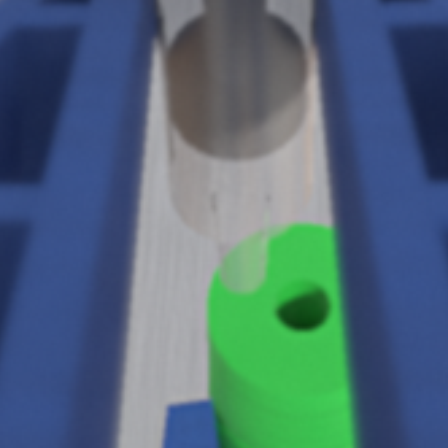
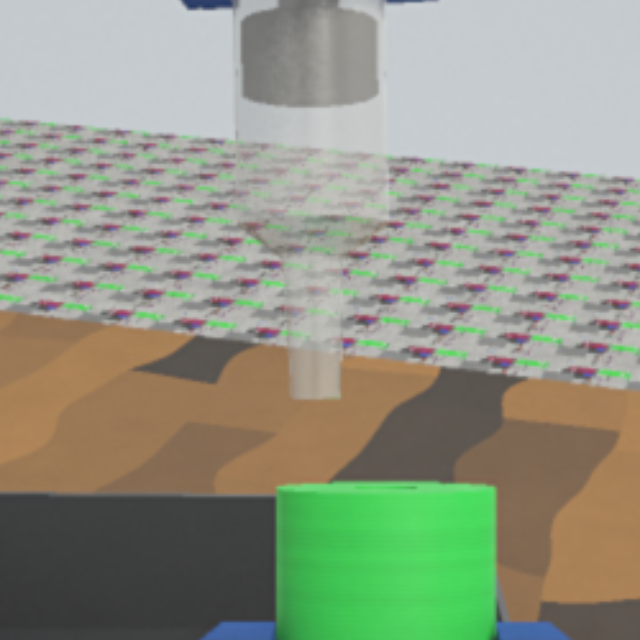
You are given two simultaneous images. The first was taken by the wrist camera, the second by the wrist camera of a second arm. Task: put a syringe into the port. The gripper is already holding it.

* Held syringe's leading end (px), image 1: [242, 273]
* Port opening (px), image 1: [302, 305]
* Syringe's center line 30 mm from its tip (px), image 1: [237, 77]
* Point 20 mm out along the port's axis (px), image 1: [307, 188]
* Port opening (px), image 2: [385, 487]
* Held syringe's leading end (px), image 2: [315, 399]
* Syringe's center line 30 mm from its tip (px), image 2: [309, 52]
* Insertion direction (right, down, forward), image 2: [0.00, 1.00, 0.06]
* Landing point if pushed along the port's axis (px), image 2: [316, 487]
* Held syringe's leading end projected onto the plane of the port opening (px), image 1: [242, 316]

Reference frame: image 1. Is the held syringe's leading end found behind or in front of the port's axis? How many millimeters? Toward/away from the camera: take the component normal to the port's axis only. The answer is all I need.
In front, 1.4 mm

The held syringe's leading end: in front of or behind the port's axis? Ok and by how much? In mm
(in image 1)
In front, 1.4 mm
